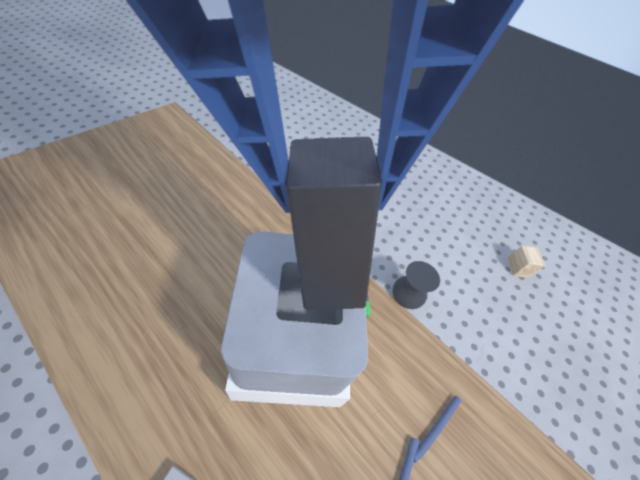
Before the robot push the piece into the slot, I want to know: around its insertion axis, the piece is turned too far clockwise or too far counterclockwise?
Too far counterclockwise

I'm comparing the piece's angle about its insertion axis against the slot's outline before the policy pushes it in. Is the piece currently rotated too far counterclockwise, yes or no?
Yes.

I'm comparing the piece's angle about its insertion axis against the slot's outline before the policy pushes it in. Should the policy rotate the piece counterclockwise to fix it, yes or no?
No.

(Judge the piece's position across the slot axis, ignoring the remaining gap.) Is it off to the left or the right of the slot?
right

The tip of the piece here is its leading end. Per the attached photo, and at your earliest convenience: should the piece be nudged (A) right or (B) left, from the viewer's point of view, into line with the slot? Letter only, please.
B

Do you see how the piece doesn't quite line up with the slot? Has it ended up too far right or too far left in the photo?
It's ended up too far right.

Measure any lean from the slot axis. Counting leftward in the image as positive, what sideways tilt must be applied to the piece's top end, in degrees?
-11.4°

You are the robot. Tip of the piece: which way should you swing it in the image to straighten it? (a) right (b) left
b

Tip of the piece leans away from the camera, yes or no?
No

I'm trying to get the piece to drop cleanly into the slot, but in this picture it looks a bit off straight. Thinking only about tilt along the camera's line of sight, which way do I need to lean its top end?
Toward the camera

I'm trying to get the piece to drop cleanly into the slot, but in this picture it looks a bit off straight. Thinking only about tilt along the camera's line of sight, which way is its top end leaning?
Away from the camera

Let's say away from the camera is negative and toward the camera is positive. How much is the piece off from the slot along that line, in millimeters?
-5.2 mm

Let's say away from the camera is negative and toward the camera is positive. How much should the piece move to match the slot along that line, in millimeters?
+5.2 mm
